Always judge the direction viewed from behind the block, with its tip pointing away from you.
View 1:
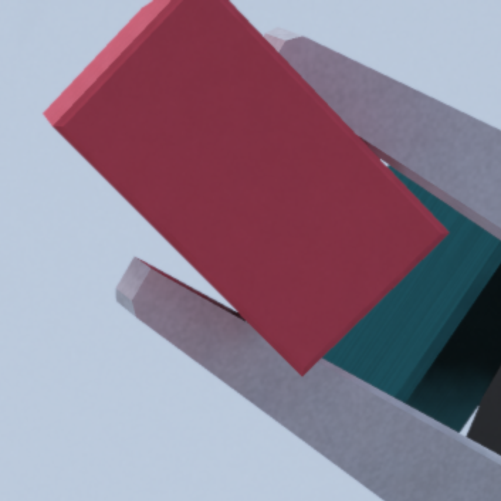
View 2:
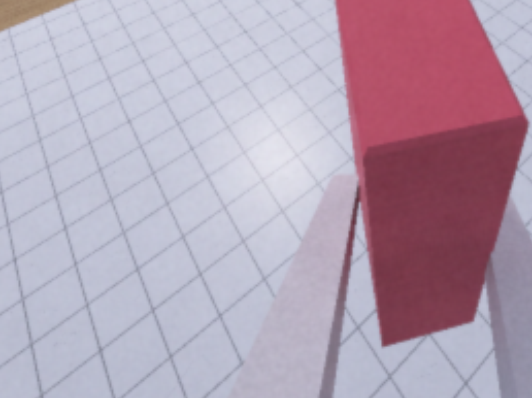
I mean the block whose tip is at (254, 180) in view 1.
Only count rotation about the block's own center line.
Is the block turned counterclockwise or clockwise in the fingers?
counterclockwise

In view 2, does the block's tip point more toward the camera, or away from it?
away
